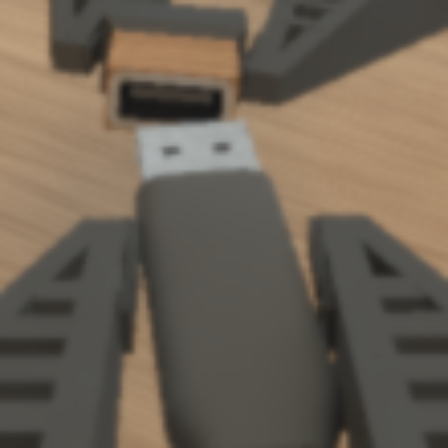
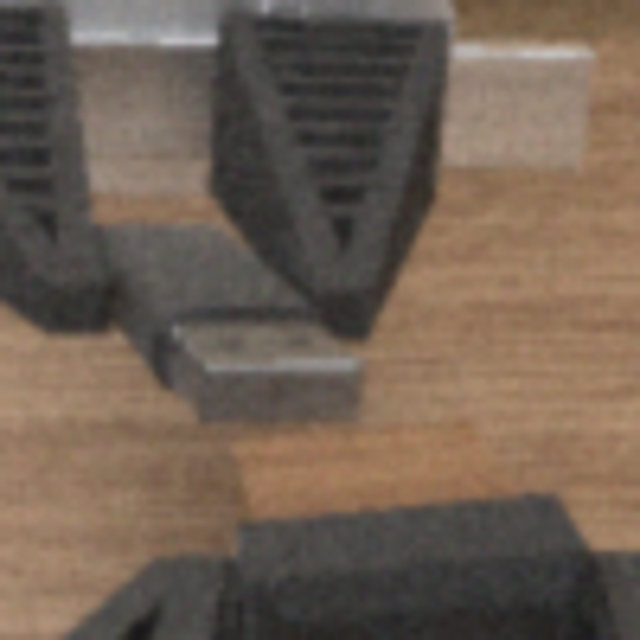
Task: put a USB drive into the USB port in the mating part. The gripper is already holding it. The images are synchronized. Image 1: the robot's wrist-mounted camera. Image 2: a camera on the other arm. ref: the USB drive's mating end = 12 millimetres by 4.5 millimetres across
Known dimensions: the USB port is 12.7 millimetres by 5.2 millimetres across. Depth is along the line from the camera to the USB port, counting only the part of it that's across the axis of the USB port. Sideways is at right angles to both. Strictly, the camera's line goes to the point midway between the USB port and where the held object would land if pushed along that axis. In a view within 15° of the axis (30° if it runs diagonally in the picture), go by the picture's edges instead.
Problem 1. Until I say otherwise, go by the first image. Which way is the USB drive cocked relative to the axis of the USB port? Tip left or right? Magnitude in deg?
left, 7.1°
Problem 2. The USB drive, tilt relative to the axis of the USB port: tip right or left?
left
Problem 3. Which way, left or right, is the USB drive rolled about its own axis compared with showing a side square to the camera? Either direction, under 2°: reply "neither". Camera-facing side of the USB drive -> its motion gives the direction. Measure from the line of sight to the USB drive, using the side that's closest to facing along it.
right
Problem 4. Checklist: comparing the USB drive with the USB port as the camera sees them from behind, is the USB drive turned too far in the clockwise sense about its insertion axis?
No
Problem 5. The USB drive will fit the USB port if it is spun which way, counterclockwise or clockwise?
clockwise
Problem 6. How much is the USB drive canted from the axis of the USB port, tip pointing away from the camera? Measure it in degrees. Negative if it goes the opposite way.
-5.4
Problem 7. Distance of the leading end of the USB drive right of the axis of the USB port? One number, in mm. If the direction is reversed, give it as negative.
2.5
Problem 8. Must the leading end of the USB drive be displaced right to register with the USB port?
no
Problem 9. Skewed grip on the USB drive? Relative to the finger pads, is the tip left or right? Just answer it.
left
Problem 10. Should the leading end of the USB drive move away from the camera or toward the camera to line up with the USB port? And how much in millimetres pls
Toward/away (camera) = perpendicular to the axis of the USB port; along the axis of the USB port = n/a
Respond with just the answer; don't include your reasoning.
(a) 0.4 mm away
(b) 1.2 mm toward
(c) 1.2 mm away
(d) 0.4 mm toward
c
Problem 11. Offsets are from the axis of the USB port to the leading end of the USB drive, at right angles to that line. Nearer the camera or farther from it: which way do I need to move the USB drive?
Farther from it.
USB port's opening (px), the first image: [170, 104]
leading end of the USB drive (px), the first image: [191, 141]
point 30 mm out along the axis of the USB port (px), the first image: [163, 220]
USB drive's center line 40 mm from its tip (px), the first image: [247, 386]
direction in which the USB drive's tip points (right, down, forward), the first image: [-0.03, -0.36, 0.93]
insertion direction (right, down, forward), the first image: [0.09, -0.27, 0.96]
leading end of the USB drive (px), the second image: [284, 394]
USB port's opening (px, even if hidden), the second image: [353, 487]
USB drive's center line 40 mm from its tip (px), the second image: [166, 272]
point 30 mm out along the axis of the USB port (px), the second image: [285, 329]
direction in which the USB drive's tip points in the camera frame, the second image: [0.19, 0.15, -0.97]
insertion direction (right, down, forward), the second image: [0.07, 0.25, -0.97]
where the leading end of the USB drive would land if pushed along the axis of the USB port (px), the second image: [315, 472]
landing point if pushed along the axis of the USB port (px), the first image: [191, 95]
